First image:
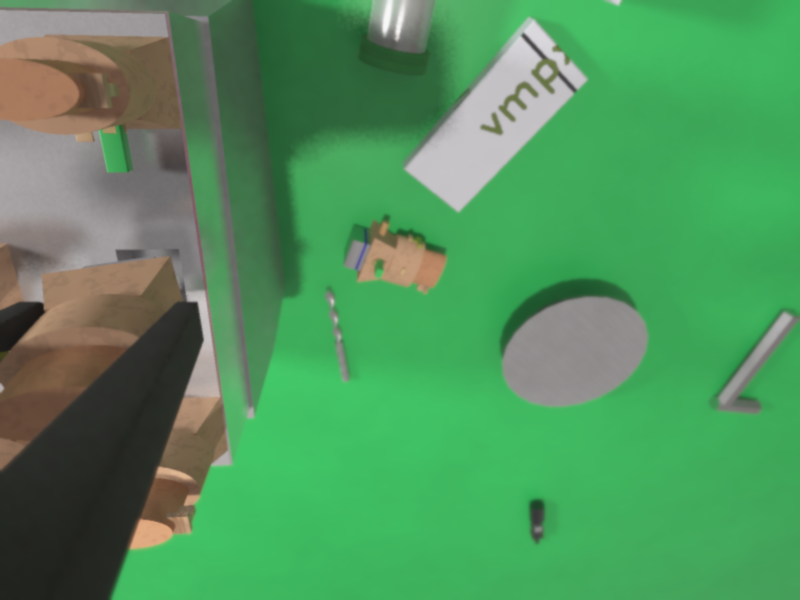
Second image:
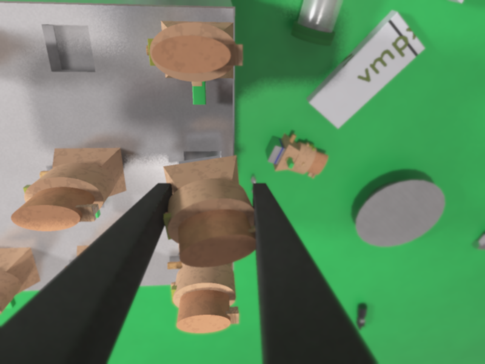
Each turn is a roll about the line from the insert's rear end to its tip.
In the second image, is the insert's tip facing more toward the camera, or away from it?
away
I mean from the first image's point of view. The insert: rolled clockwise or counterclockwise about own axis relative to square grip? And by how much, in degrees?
counterclockwise, 5°
